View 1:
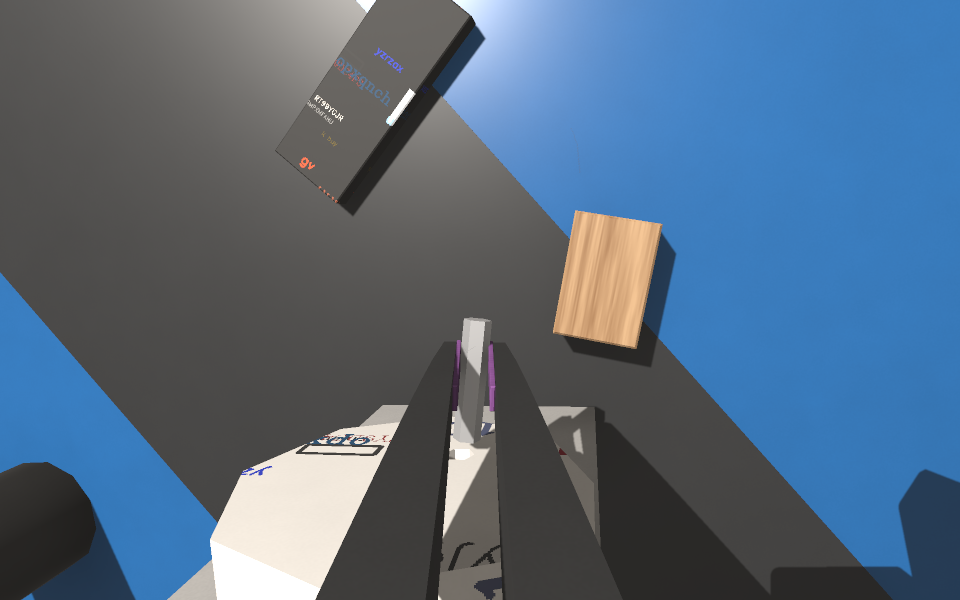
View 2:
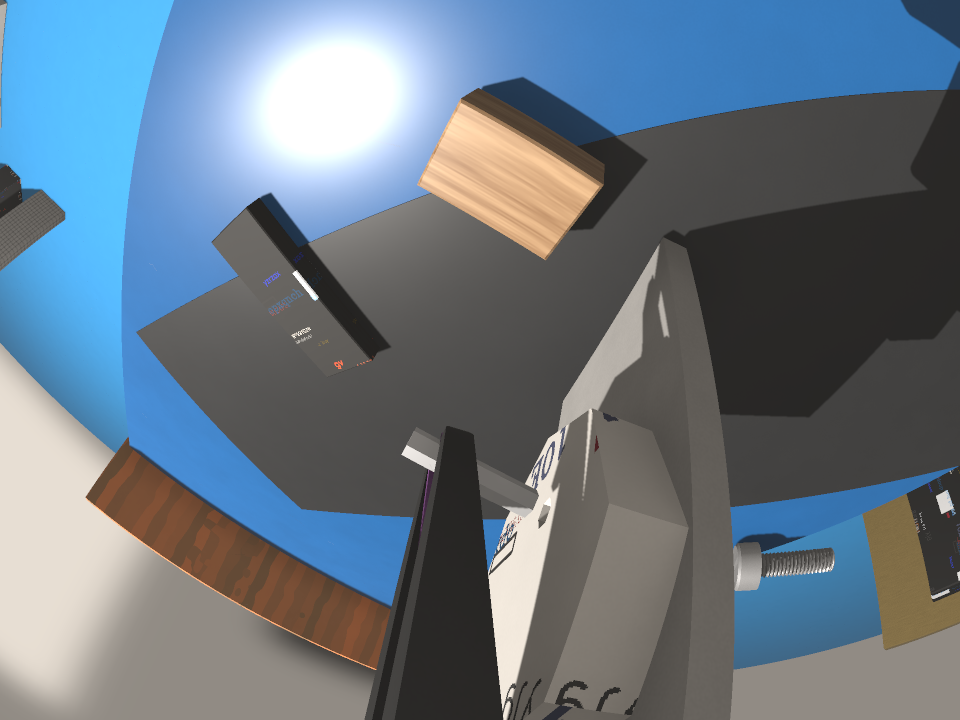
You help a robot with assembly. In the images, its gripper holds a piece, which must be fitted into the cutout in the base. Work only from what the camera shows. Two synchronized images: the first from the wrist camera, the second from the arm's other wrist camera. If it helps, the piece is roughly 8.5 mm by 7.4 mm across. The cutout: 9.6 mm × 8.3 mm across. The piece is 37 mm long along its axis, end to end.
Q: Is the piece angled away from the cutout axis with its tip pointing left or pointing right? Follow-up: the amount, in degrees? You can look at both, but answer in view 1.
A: 8° left

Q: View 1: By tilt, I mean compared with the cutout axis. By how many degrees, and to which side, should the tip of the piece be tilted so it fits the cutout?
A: 8° to the right

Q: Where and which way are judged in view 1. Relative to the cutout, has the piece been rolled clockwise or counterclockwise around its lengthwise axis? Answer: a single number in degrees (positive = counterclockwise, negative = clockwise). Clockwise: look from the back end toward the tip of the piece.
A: 10

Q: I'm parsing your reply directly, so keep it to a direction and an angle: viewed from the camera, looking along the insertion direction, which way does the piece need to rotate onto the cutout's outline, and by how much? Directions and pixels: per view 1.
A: clockwise 10°

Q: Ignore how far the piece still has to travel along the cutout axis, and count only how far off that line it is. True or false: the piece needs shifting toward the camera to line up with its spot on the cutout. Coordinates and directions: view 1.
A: False

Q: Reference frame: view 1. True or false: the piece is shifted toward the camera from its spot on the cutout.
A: True

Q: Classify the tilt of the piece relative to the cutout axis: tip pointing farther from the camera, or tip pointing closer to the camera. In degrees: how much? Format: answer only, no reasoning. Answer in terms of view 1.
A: 2° closer
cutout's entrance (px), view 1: [459, 454]
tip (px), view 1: [466, 438]
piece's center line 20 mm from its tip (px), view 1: [472, 374]
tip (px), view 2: [530, 503]
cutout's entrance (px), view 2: [544, 513]
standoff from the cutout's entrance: 5.0 mm
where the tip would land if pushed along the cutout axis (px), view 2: [547, 509]
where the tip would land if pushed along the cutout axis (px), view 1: [467, 454]
